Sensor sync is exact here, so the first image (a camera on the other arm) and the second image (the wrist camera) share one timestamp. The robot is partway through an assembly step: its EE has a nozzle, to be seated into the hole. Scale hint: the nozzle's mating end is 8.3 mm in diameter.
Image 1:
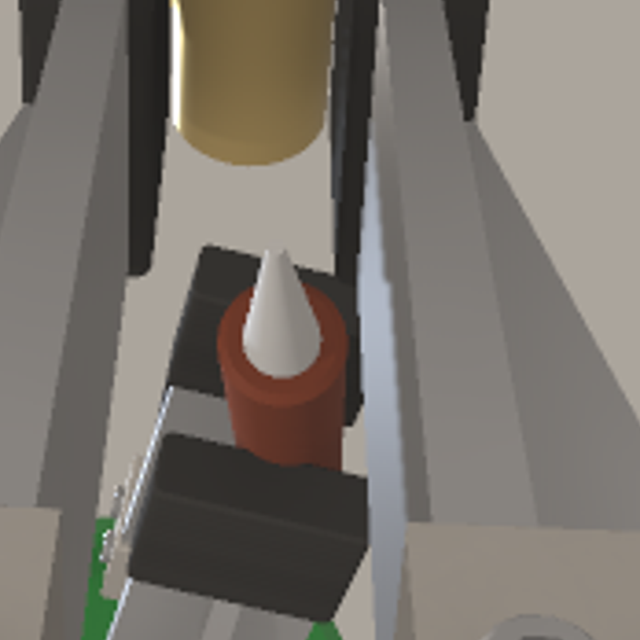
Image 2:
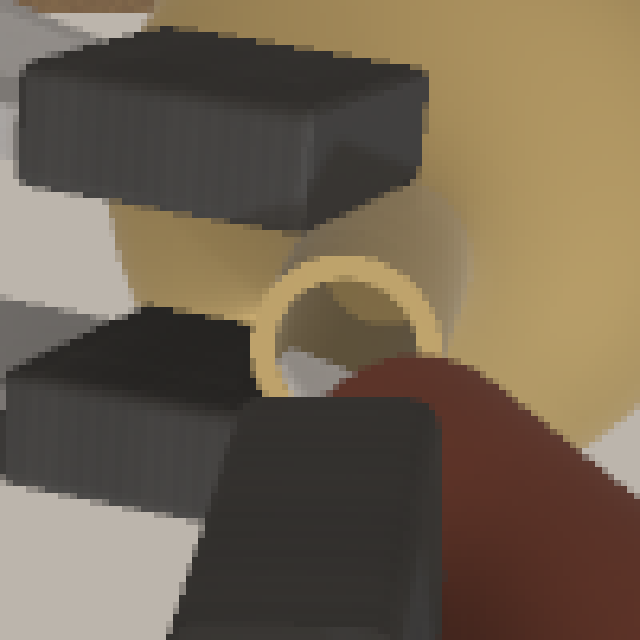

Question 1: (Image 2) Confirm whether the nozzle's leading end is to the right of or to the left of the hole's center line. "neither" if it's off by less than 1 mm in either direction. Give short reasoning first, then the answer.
Tip at (291, 362), hole at (346, 350)
Gap along the axis ≈ 16.3 mm
Pushed straight in, it lands at (321, 305)
Its miss has a component of 23.7 px to the left
Scale that way ≈ 14.58 px/mm
Offset = 23.7 / 14.58 = 1.6 mm
Final answer: left
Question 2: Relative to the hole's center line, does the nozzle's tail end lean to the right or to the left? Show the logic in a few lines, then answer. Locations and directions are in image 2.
Tip at (291, 362)
50 mm back along its center line: (516, 583)
If it were straight, that would be at (163, 611)
The difference has a component of 346.1 px to the right
At about 20.8 px/mm, that's 346.1 / 20.8 = 16.6 mm
Its tail end leans asin(16.6 / 50) = 19° that way, so its tip points to the left
Final answer: right
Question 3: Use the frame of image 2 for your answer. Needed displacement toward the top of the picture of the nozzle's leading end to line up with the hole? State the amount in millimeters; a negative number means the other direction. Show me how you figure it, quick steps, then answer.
Tip at (291, 362), hole at (346, 350)
Gap along the axis ≈ 16.3 mm
Pushed straight in, it lands at (321, 305)
Its miss has a component of 44.7 px toward the top of the picture
Scale that way ≈ 14.37 px/mm
Offset = 44.7 / 14.37 = 3.1 mm
Final answer: -3.1
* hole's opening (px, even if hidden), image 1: (249, 108)
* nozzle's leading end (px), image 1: (275, 247)
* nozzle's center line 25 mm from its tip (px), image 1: (281, 327)
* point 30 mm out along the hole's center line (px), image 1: (241, 318)
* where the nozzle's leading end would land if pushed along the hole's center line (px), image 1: (282, 126)
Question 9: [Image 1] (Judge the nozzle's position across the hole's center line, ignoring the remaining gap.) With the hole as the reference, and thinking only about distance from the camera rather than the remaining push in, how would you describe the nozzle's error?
Closer to the camera than the target
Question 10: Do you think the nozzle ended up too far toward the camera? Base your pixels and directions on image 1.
Yes
